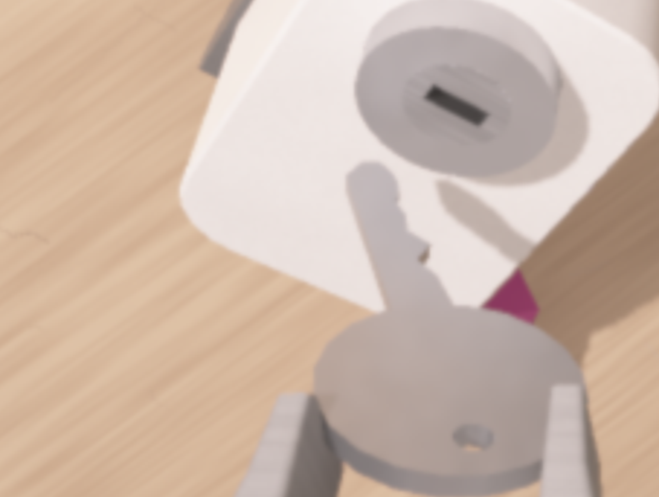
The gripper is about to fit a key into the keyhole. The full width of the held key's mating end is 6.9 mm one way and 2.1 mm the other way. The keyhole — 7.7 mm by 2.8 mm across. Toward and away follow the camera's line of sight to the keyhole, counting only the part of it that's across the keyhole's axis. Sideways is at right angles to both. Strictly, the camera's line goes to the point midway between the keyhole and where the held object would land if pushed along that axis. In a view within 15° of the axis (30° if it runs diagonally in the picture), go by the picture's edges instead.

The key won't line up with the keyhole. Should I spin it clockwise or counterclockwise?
Spin it 22° clockwise.

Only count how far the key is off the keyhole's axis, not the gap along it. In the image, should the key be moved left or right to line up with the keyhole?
Right

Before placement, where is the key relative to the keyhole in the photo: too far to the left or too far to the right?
It's too far to the left.

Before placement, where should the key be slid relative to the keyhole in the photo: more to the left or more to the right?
It should be slid more to the right.

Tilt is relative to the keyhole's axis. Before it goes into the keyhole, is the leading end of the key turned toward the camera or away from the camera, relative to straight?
away

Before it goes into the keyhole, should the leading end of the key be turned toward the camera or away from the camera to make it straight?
toward

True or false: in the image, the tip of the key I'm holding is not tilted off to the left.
False

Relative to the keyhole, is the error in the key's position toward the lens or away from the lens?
Away from the lens

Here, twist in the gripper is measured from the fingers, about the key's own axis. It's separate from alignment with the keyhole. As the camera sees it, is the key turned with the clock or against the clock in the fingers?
with

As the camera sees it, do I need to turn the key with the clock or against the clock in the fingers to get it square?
against

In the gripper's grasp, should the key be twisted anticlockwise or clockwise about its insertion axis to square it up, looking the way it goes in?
Anticlockwise
